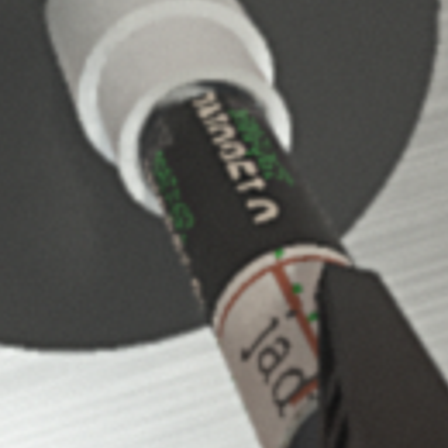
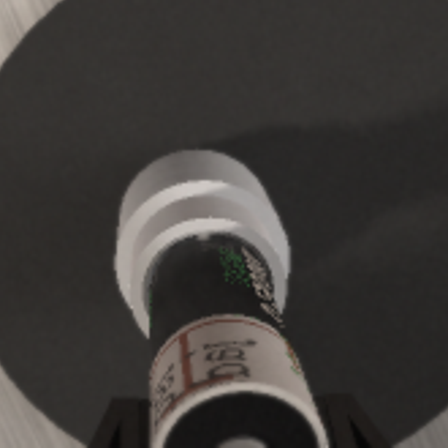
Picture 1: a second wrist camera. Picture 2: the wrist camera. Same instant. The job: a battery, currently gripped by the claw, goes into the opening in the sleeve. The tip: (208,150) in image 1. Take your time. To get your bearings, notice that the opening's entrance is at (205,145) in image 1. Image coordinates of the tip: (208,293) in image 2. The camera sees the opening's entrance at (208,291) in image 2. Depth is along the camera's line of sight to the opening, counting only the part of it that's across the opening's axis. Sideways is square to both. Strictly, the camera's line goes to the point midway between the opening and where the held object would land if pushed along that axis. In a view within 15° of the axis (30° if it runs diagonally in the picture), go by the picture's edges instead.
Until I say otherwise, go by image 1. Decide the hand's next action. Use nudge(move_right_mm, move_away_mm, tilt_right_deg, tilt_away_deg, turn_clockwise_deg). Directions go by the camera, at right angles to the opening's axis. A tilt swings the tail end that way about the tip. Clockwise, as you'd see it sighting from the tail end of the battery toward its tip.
nudge(-0.1, 0.0, 0, 0, 0)
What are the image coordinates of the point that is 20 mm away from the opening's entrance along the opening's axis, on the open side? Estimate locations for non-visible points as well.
(255,242)
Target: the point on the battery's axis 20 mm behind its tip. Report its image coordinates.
(259,249)
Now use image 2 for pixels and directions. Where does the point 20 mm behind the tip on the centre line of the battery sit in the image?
(218,346)
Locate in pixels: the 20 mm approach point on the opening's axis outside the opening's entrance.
(217,342)
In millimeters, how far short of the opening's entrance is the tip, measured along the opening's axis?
1 mm
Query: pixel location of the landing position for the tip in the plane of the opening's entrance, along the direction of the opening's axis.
(208,290)
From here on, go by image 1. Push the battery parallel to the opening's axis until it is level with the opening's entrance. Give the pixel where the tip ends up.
(205,145)
